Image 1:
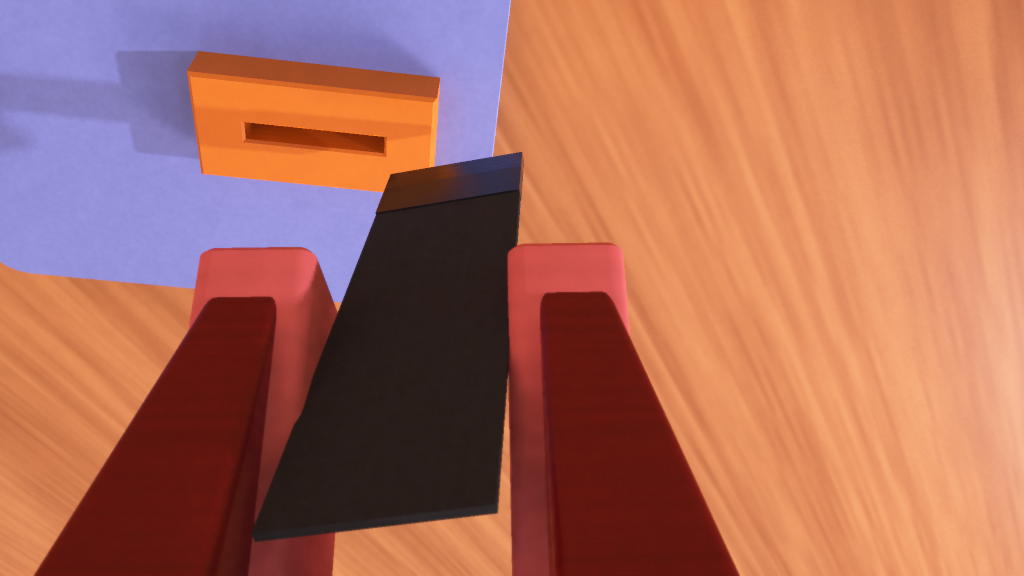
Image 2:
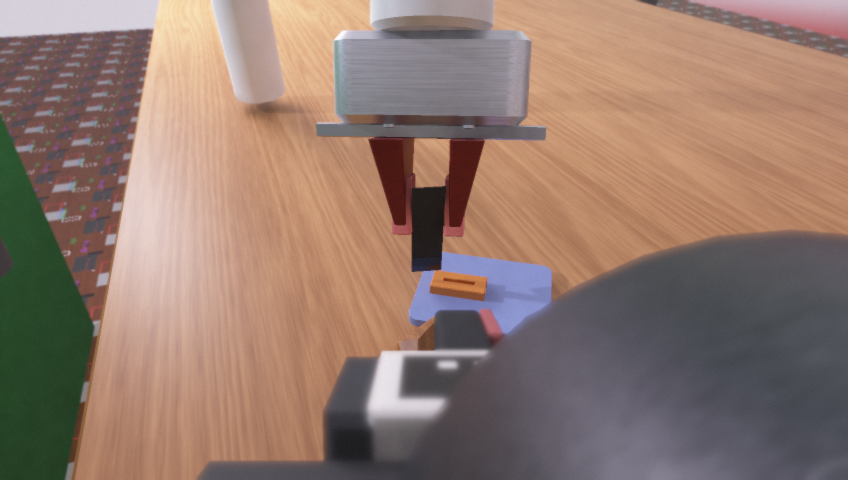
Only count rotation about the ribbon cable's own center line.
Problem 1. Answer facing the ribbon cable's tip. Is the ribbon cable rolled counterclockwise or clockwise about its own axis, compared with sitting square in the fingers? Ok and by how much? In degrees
Clockwise, 11°
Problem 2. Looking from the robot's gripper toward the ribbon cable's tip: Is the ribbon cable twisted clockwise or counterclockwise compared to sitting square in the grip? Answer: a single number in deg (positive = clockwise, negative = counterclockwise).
-11
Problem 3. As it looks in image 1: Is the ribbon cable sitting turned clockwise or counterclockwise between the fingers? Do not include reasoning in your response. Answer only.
Counterclockwise
